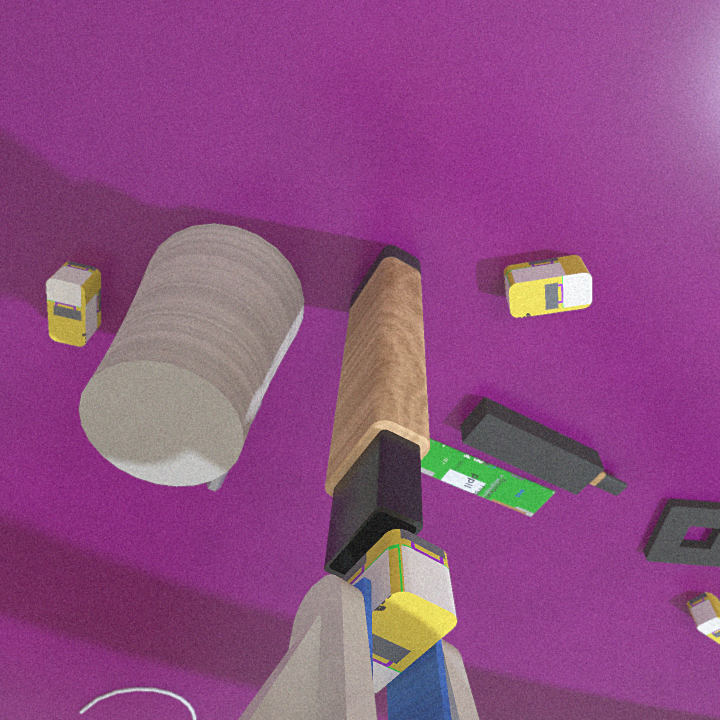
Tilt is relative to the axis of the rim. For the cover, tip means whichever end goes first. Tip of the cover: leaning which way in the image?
Left

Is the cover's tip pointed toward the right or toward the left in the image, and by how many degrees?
Toward the left, 3°

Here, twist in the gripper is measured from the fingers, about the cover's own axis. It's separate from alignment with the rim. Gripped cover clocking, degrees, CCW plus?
+6°

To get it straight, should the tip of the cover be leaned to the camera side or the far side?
Lean it 5° to the camera side.

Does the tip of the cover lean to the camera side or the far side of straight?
It leans to the far side, by 5°.

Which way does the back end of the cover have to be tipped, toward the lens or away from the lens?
Away from the lens

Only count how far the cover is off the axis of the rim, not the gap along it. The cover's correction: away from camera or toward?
Away from the camera.

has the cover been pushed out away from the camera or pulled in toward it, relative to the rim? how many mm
pulled in toward the camera, 2 mm

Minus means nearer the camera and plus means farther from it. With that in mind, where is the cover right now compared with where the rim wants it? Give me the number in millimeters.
-2 mm

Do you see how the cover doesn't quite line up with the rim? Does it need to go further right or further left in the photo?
It needs to go further left.

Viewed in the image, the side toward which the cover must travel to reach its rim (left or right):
Left

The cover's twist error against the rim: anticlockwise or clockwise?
The twist error is clockwise.

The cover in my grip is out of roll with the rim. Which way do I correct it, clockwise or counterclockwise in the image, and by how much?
Counterclockwise, by 5°.

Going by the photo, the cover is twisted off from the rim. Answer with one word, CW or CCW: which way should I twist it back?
CCW
